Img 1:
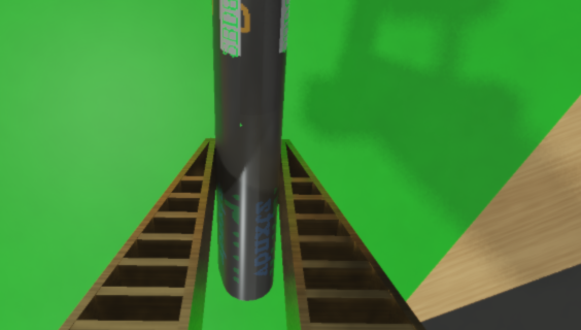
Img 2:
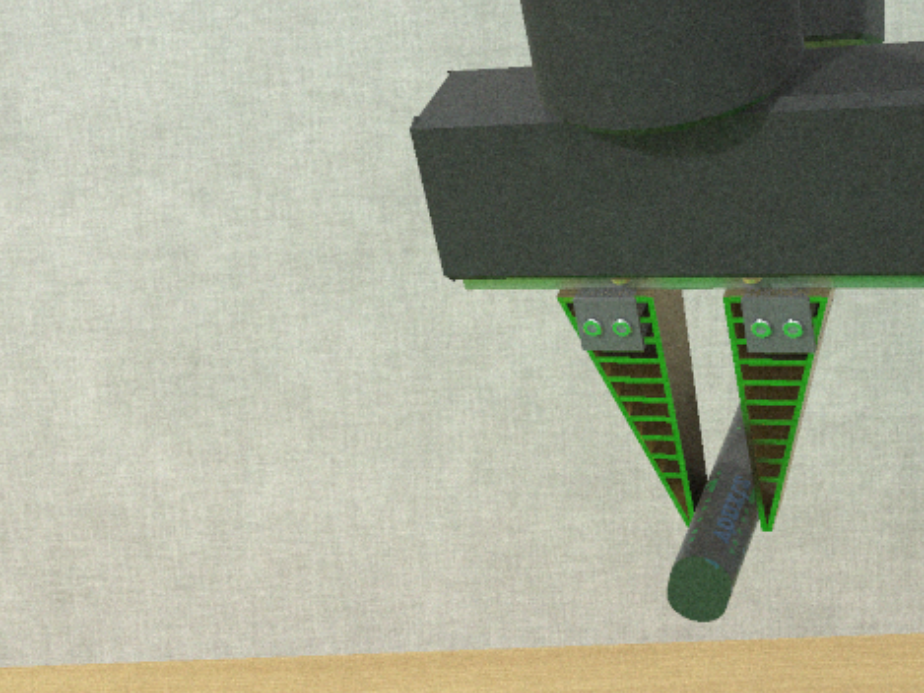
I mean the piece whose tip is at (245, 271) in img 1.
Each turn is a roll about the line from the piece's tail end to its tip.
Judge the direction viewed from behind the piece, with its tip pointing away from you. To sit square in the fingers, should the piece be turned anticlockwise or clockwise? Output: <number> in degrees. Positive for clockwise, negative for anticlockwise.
17

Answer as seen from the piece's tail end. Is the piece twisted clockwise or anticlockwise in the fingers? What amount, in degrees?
anticlockwise, 17°
